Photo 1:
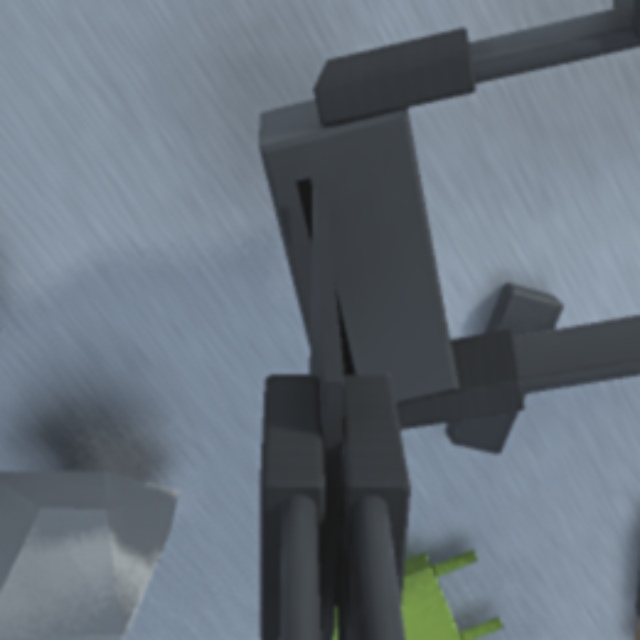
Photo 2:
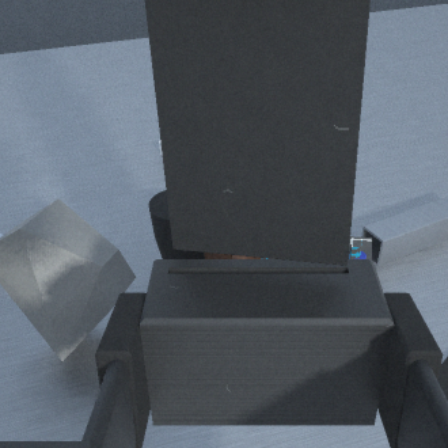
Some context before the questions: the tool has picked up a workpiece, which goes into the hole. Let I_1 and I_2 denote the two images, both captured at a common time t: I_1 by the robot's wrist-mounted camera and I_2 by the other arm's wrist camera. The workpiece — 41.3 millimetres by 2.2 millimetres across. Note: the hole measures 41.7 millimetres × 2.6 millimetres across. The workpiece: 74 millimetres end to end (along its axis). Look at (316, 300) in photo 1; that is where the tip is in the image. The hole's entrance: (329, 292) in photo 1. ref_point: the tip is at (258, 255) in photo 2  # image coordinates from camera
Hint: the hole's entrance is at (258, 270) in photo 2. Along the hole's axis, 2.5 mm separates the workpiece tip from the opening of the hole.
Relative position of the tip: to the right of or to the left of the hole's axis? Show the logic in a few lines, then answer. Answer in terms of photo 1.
Tip at (316, 300), hole at (329, 292)
Gap along the axis ≈ 2.5 mm
Pushed straight in, it lands at (316, 296)
Its miss has a component of 14.0 px to the left
Scale that way ≈ 5.57 px/mm
Offset = 14.0 / 5.57 = 2.5 mm
So: Left
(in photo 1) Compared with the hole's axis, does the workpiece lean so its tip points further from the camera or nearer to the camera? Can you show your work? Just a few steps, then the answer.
If it were straight, the workpiece would be seen about 20° from end-on
It's seen about 22° from end-on
Its rear end leans 22 - 20 = 2° further from the camera, so its tip points nearer to the camera
So: Nearer
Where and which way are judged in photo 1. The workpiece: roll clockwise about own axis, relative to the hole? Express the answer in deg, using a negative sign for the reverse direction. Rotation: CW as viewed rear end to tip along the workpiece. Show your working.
Across its tip, its midline runs from (310, 300) to (322, 300)
Matched to the hole, that would run from (310, 302) to (322, 299)
So it's rolled about 14° clockwise
So: +14
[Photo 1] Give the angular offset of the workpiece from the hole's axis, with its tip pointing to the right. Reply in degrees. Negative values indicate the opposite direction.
+1
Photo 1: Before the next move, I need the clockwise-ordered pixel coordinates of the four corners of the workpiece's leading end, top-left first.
(313, 185), (325, 185), (320, 404), (308, 403)
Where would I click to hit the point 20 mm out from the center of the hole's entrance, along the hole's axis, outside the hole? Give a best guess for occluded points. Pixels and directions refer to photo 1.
(336, 334)
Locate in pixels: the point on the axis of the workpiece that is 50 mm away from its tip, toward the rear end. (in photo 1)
(324, 438)
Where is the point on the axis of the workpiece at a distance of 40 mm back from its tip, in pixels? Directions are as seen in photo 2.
(255, 70)
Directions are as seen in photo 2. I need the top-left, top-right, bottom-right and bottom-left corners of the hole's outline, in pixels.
(169, 267), (347, 267), (349, 273), (167, 273)
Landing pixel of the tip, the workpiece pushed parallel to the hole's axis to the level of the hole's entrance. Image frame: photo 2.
(258, 264)
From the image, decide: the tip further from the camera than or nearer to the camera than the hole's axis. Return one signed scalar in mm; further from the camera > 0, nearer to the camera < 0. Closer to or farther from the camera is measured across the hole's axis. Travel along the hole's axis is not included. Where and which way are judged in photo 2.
+2.5
